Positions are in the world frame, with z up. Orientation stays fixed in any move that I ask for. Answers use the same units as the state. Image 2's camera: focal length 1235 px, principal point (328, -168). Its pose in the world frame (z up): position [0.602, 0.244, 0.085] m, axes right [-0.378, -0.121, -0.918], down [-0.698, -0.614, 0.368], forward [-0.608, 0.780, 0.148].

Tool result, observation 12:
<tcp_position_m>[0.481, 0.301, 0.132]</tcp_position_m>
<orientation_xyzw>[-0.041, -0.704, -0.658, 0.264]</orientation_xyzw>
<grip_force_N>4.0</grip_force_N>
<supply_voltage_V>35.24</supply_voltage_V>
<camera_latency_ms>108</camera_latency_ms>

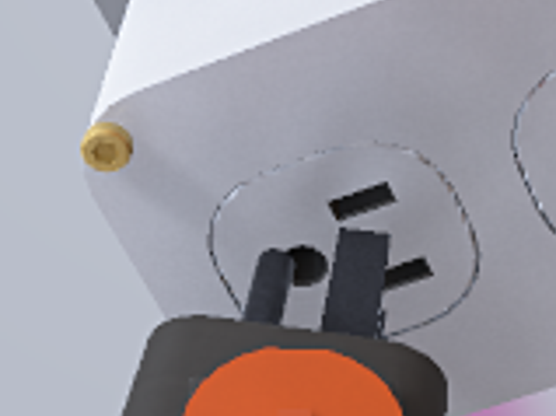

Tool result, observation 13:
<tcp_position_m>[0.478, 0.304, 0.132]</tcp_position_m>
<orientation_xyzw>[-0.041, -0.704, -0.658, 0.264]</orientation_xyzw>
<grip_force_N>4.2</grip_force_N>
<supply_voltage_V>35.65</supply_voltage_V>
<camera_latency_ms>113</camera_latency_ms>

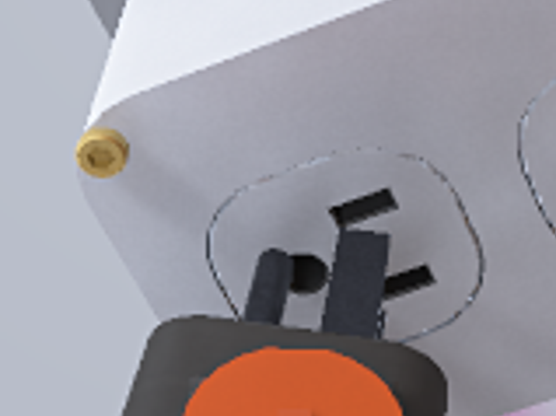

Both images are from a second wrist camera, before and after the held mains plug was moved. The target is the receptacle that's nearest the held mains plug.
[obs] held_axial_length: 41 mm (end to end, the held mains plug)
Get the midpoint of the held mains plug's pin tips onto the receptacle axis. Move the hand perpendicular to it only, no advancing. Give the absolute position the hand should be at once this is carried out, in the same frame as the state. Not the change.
[0.477, 0.304, 0.129]
